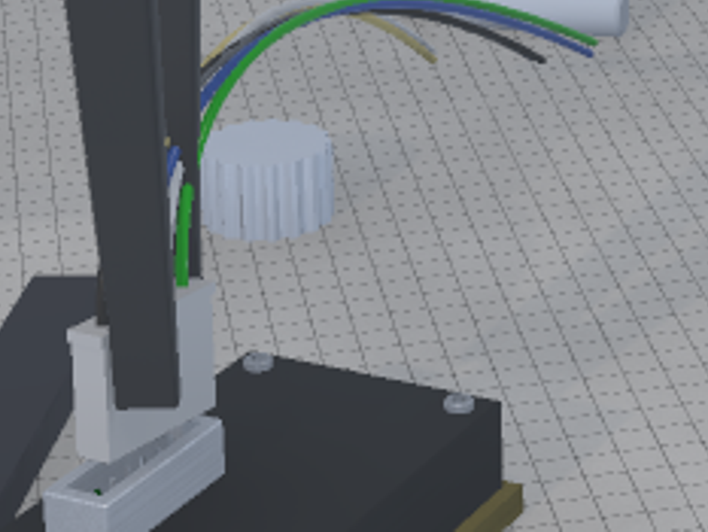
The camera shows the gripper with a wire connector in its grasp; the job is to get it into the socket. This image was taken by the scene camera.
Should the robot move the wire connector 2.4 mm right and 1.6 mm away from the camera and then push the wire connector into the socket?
No. That move goes the wrong way. Tilt the wire connector's top 4° toward the camera, pivoting on its bottom. Twist it 3° counterclockwise, as seen from its top. Move the wire connector 2.4 mm left and 1.6 mm away from the camera. Then guide it straight in.
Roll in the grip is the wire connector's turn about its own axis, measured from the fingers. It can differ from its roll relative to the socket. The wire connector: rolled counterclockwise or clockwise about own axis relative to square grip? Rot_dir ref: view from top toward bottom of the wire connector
clockwise
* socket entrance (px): (134, 454)
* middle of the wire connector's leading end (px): (148, 431)
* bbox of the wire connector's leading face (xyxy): [77, 400, 216, 465]
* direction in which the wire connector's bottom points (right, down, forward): [0.01, 0.98, 0.18]
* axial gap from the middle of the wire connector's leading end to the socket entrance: 4.5 mm
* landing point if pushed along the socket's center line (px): (149, 456)
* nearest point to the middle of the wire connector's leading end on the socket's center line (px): (132, 429)
